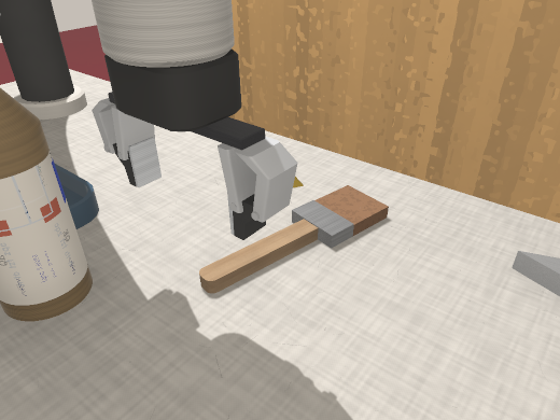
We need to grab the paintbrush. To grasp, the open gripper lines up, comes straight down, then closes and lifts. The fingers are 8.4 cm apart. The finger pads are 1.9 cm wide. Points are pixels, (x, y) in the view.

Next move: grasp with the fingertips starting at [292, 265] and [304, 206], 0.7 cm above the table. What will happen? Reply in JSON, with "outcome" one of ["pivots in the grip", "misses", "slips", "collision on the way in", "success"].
{"outcome": "collision on the way in"}
